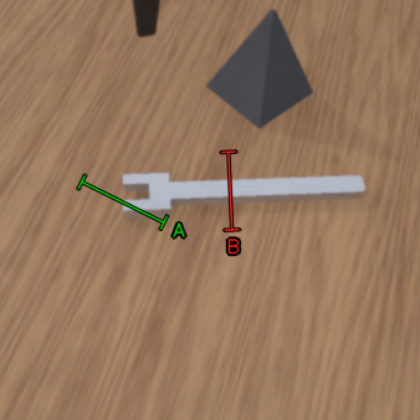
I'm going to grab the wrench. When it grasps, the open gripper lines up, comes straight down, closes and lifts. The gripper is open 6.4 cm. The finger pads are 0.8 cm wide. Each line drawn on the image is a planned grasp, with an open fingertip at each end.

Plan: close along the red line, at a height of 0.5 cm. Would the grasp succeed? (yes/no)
yes
